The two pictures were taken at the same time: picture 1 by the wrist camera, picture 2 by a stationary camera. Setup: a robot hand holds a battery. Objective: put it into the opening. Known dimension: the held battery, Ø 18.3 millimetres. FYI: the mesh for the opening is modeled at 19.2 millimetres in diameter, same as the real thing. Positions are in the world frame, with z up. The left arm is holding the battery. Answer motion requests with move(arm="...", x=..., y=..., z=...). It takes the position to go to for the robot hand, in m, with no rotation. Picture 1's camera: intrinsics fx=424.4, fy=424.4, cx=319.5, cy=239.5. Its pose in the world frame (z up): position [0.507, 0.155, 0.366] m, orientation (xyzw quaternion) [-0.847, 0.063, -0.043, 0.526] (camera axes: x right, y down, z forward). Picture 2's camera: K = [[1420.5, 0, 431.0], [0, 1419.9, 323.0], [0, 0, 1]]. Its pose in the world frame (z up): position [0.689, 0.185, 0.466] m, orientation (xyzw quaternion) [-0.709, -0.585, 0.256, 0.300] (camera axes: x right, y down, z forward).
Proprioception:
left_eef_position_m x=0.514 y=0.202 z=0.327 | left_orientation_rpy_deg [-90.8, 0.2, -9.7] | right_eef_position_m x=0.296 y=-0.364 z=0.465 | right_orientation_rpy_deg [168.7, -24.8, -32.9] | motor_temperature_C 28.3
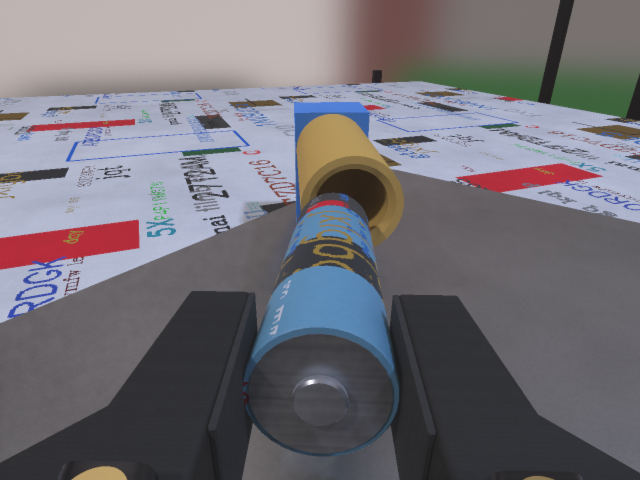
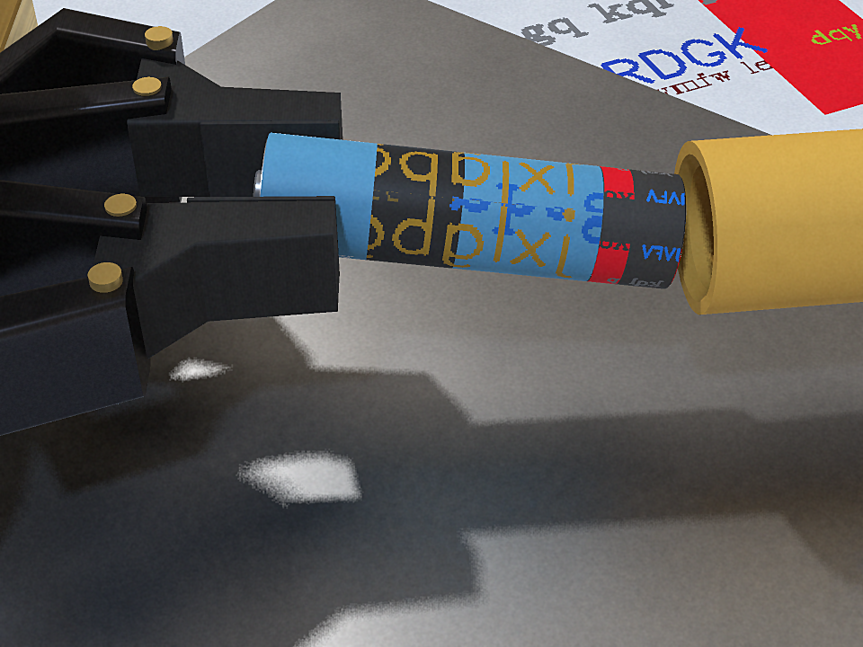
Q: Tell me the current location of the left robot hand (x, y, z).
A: x=0.514 y=0.202 z=0.327
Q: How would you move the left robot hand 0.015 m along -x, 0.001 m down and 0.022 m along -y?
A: move(arm="left", x=0.499, y=0.180, z=0.326)
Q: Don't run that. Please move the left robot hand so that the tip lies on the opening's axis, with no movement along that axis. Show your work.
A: Now at x=0.514 y=0.202 z=0.327
Move by x=0.005 y=0.000 z=0.005
x: 0.514 + 0.005 = 0.519
y: 0.202 + 0.000 = 0.202
z: 0.327 + 0.005 = 0.332
Answer: move(arm="left", x=0.519, y=0.202, z=0.332)
